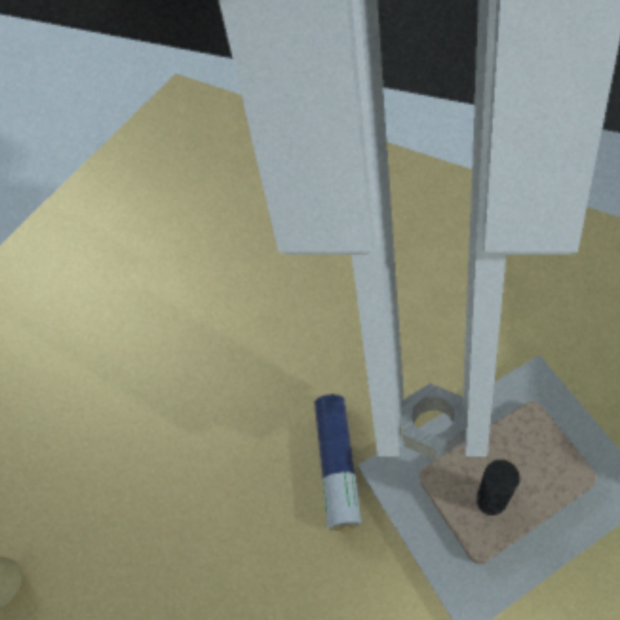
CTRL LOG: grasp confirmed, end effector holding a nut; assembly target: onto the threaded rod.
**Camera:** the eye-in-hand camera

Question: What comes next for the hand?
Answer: Tilt the nut's tail end 3 degrees nearer to the camera, pivoting on its bottom. Move the nut 20 mm to the right and 9 mm nearer to the camera. Then push it straight on.
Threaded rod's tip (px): (501, 476)
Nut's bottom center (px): (433, 428)
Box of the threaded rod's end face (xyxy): [483, 459, 520, 494]
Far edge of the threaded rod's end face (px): (504, 459)
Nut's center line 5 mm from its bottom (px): (433, 420)
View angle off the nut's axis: 24 degrees
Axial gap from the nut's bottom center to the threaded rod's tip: 3 mm
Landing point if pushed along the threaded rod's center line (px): (433, 432)
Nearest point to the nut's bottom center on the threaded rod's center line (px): (503, 473)
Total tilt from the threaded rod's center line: 3 degrees
